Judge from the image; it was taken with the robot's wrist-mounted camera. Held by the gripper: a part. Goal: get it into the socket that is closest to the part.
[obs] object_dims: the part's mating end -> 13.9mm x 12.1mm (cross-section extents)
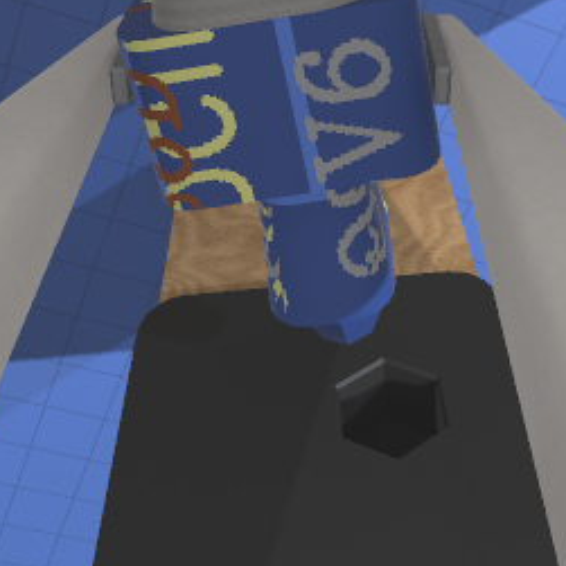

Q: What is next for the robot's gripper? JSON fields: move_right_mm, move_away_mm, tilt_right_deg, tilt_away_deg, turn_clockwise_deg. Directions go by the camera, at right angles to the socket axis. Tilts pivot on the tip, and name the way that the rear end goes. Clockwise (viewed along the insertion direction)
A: {"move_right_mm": 5.2, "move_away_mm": -2.9, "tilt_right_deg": 6, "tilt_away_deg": -3, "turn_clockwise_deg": -3}

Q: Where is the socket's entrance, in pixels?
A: [390, 405]

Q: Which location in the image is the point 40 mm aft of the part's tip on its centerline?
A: [291, 63]

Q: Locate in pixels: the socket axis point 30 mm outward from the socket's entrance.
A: [381, 231]

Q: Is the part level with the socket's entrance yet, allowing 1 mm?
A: No

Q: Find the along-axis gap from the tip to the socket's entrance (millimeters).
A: 12.2 mm

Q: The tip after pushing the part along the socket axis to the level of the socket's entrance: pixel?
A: [352, 390]

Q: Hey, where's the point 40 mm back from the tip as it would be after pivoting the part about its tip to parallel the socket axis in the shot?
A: [328, 67]

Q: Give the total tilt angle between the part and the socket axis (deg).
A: 7°

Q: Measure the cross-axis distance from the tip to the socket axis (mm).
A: 5.9 mm
